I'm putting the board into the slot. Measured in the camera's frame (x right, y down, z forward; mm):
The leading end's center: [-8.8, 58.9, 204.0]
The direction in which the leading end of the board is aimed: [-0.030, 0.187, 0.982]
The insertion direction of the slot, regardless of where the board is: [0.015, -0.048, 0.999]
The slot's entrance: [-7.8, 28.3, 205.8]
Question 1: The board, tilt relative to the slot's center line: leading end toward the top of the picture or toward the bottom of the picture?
down
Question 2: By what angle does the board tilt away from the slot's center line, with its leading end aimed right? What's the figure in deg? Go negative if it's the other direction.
-3
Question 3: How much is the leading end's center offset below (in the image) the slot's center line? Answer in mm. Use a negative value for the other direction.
30.6
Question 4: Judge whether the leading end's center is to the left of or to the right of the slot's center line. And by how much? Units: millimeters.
0.9 mm left
